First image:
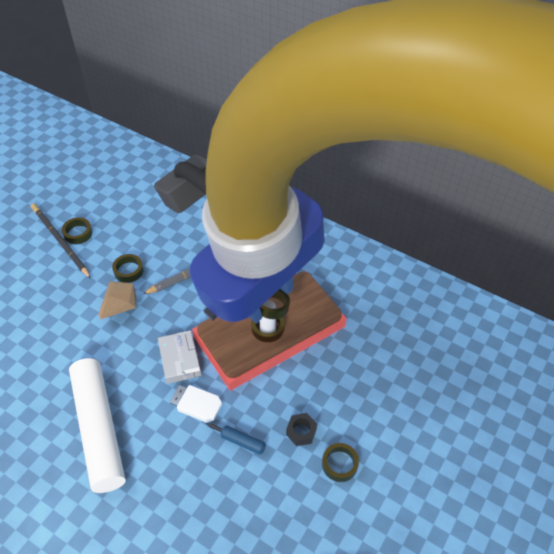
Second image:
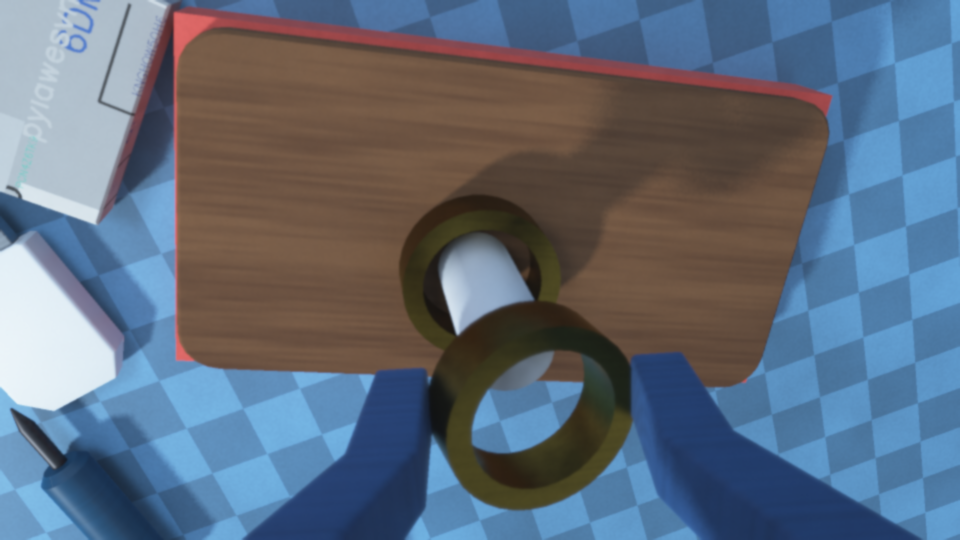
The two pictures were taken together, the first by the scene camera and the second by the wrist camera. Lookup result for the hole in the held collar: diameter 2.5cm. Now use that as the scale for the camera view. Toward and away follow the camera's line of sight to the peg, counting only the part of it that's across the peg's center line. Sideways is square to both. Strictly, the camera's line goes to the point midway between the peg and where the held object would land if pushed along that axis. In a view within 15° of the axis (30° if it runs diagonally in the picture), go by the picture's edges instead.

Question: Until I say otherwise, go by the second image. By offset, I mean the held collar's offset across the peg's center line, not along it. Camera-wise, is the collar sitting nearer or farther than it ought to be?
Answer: farther
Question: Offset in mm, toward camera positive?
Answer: -5.0 mm
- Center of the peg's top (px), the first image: [267, 306]
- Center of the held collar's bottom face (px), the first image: [271, 306]
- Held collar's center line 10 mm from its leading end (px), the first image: [272, 299]
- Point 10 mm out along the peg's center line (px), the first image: [267, 300]
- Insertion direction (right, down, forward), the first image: [0.00, 0.60, 0.80]
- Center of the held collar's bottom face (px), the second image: [518, 389]
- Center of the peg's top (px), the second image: [510, 351]
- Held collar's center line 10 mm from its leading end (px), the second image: [543, 419]
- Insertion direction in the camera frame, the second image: [-0.17, -0.38, 0.91]
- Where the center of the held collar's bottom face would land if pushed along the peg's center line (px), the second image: [513, 376]
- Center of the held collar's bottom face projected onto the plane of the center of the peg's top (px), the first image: [271, 309]
